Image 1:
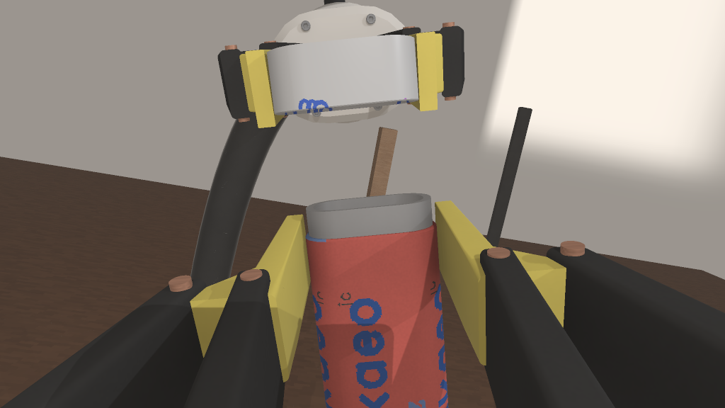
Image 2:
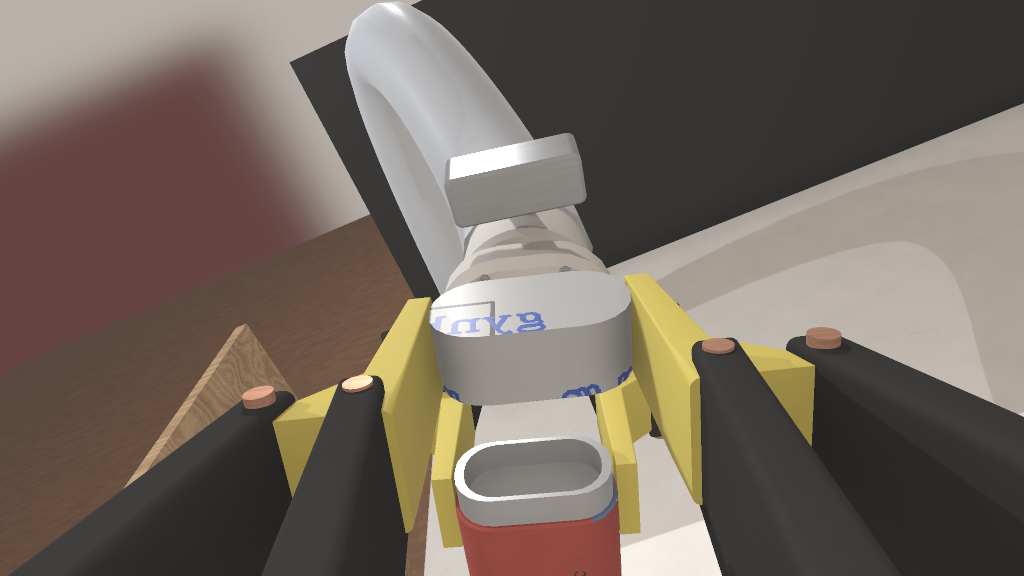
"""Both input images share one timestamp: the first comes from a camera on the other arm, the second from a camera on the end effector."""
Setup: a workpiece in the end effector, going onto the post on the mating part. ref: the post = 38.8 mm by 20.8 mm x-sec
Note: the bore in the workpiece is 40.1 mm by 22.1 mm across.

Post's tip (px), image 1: (368, 201)
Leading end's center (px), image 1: (346, 107)
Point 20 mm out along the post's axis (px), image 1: (361, 136)
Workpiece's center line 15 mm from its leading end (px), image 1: (341, 55)
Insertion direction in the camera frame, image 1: [0.10, 0.98, 0.18]
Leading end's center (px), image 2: (536, 367)
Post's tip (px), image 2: (532, 466)
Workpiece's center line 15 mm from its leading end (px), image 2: (529, 310)
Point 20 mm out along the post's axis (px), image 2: (523, 401)
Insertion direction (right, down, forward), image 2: [0.12, 0.88, 0.46]
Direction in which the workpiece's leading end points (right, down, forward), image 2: [0.12, 0.88, 0.46]
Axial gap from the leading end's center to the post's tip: 29.0 mm
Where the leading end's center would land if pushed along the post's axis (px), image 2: (547, 464)
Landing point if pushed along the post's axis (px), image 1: (356, 203)
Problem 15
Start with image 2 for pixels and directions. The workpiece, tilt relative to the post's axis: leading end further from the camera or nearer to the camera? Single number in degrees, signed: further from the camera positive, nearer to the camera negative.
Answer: 0.0
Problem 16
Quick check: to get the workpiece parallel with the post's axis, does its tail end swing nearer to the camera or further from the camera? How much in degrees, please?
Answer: 0.0°
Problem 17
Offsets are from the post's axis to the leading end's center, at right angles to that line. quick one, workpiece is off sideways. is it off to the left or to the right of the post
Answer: to the right
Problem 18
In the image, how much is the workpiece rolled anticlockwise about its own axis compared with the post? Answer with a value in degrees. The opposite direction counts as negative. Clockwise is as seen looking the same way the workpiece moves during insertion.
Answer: +0.9
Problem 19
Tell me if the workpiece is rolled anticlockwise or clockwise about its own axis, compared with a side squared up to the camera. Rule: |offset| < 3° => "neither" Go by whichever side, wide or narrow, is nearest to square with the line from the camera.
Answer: neither
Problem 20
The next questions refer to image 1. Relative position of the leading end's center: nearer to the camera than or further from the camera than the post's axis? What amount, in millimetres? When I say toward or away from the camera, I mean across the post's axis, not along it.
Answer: Nearer, 0.1 mm
